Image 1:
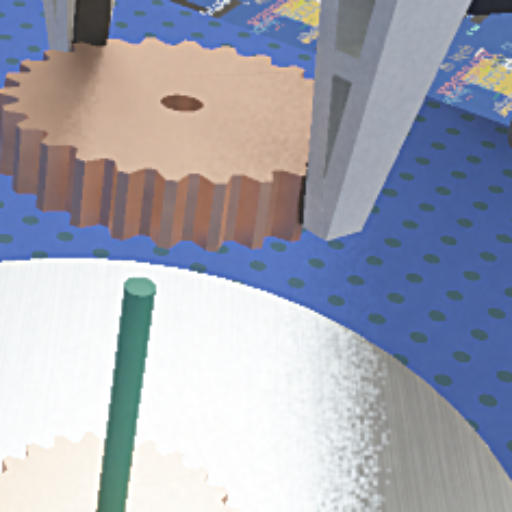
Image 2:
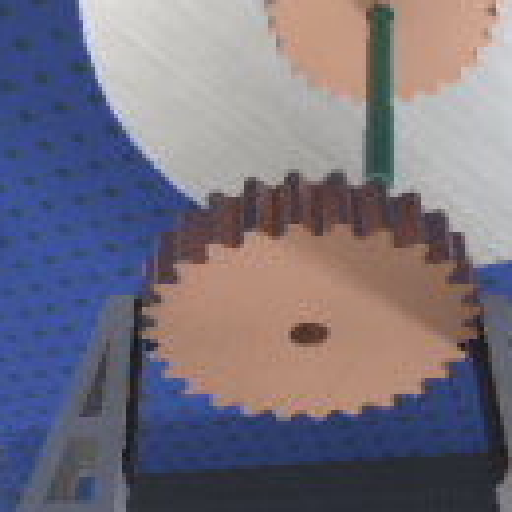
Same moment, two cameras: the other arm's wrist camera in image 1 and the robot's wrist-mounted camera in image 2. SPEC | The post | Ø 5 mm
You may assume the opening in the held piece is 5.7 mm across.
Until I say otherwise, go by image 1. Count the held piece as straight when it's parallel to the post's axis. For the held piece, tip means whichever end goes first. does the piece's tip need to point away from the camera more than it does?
yes
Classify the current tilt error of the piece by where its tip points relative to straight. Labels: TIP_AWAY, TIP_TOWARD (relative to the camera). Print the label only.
TIP_TOWARD
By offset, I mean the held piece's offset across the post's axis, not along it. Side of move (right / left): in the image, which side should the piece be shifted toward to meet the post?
Left
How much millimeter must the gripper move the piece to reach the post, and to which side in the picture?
2.6 mm to the left
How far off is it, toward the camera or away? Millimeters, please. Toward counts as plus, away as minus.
+12.8 mm
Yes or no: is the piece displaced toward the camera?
Yes
